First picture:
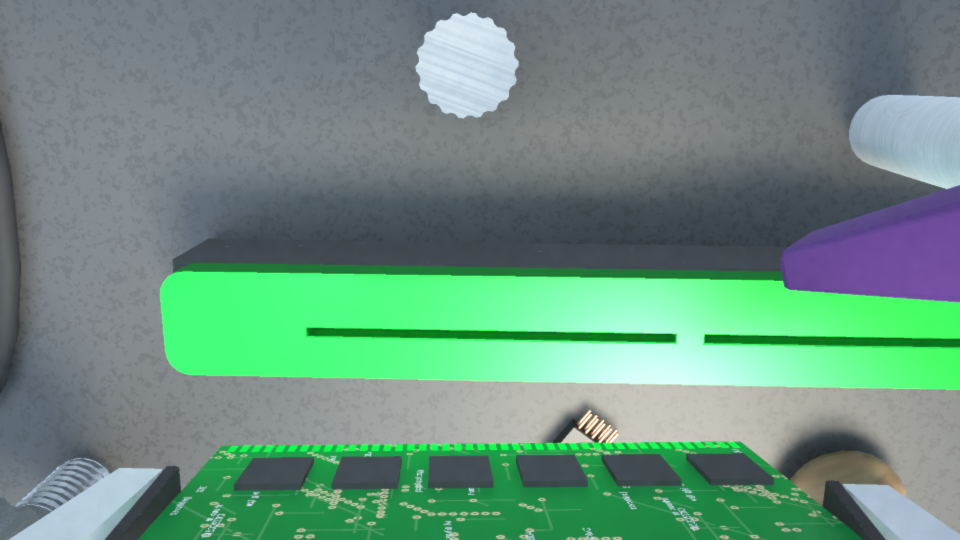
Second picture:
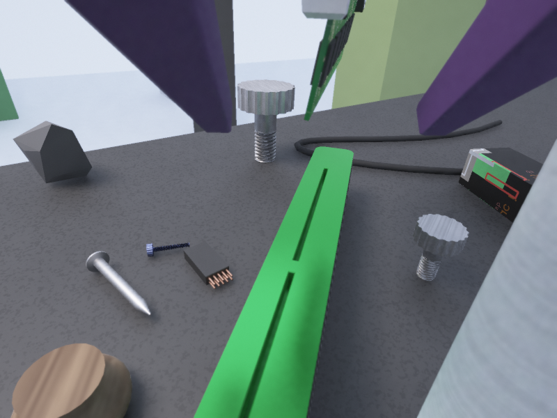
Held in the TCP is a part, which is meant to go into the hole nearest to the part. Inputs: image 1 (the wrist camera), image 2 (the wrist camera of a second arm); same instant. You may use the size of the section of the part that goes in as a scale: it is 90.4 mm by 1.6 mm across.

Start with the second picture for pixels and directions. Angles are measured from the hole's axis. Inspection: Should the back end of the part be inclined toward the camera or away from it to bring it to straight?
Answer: The back end should be inclined 6° away from the camera.

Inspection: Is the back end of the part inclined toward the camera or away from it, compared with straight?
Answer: The back end is inclined 6° toward the camera.

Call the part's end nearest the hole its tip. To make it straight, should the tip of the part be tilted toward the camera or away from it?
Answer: The tip should be tilted 6° toward the camera.

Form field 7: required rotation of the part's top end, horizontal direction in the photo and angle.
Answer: Left, 9°
